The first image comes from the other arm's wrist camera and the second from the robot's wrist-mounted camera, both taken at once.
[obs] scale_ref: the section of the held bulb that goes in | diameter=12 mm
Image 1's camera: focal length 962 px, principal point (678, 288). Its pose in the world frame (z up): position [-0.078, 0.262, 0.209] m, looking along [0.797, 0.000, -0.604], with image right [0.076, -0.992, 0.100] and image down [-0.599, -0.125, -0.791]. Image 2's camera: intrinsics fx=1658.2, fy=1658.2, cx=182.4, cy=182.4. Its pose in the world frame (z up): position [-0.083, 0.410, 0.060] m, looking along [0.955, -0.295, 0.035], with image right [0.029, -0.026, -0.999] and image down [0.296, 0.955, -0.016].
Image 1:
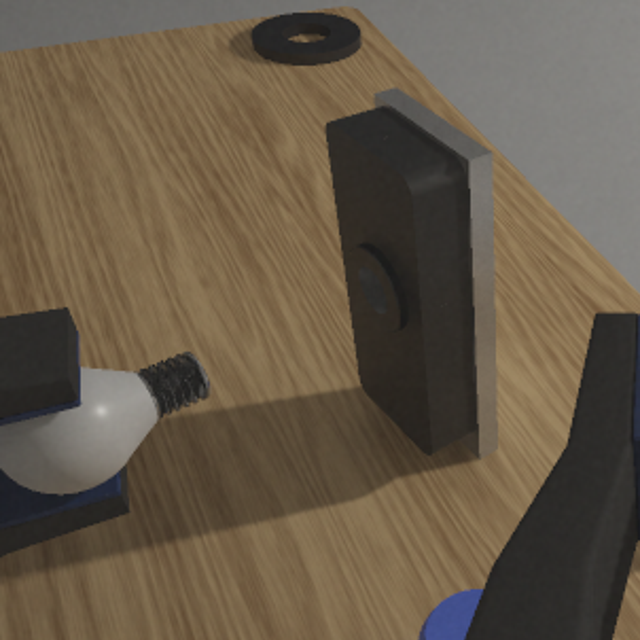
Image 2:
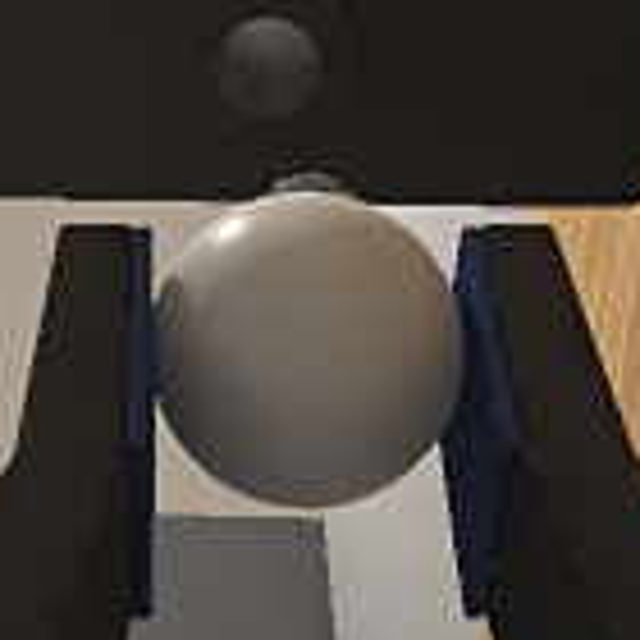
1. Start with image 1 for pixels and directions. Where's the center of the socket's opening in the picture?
(373, 290)
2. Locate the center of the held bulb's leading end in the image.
(198, 373)
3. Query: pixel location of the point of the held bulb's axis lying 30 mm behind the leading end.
(52, 436)
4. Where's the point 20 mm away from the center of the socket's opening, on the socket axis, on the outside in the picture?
(297, 322)
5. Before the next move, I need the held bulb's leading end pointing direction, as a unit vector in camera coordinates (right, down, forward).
[0.65, -0.36, 0.67]
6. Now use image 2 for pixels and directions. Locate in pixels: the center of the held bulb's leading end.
(311, 228)
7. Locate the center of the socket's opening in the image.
(268, 68)
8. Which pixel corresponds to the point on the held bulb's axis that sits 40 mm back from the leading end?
(302, 422)
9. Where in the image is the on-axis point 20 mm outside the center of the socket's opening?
(269, 128)
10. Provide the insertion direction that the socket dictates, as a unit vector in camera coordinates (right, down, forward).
[0.04, -0.40, 0.92]
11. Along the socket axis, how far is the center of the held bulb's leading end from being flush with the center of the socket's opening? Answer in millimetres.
43.4 mm
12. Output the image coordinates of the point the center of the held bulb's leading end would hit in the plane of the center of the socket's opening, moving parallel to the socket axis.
(300, 79)
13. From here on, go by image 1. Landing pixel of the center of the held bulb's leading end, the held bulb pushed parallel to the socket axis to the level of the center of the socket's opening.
(371, 300)
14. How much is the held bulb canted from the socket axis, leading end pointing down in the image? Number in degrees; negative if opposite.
0
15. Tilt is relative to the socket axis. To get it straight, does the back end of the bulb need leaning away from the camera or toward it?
Away from the camera
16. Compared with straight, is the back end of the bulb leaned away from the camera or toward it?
Toward the camera
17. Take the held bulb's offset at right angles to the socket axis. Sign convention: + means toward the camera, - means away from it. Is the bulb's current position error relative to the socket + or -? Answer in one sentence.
The error is -.
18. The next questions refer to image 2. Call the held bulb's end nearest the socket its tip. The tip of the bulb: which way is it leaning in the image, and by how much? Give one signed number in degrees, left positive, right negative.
-3°
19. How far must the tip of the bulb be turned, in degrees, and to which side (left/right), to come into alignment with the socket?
3 degrees, left
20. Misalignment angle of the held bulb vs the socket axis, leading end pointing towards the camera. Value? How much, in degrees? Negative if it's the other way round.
-4
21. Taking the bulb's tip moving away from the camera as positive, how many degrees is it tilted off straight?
4°
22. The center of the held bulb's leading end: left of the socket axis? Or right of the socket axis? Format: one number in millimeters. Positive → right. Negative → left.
+3.8
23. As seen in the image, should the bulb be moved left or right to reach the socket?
Left
